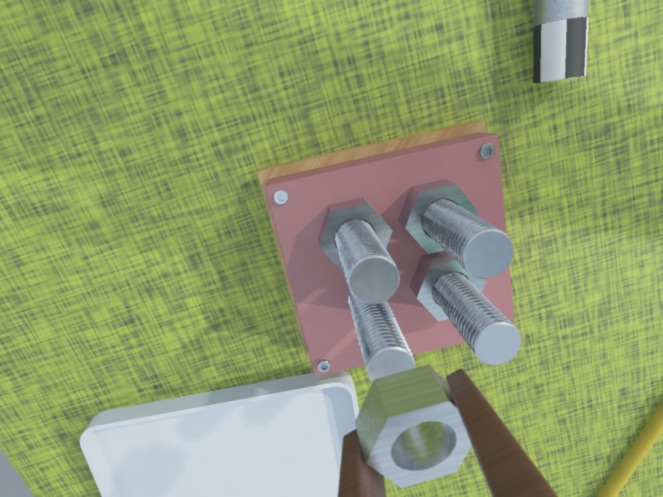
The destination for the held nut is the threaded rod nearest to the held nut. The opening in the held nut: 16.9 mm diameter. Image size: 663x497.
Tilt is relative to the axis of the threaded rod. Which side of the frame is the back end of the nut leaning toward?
Right

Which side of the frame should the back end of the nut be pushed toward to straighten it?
Left

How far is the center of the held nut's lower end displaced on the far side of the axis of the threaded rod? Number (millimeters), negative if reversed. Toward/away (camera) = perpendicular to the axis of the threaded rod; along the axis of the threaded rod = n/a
-0.6

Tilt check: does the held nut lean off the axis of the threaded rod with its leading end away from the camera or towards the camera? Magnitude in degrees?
9.0° towards

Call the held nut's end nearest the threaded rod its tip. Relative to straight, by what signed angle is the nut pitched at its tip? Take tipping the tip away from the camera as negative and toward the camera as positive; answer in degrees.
+9.0°

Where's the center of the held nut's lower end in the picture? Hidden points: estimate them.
[406, 406]

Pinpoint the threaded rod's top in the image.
[391, 369]

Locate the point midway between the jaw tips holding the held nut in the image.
[411, 413]

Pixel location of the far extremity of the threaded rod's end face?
[398, 387]

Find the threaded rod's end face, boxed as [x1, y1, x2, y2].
[368, 349, 414, 388]

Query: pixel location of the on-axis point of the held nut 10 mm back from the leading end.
[419, 435]

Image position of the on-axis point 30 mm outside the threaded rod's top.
[415, 435]

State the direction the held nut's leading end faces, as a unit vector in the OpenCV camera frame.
[-0.17, -0.43, 0.89]

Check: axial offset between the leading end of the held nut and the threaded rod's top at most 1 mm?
no

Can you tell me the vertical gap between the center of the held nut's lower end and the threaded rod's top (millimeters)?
19.5

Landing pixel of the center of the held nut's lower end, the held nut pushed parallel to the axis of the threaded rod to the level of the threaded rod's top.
[392, 367]

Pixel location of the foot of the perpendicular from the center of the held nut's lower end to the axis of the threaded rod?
[405, 408]

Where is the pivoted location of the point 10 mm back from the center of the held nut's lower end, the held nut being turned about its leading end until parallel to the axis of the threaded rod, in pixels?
[415, 431]
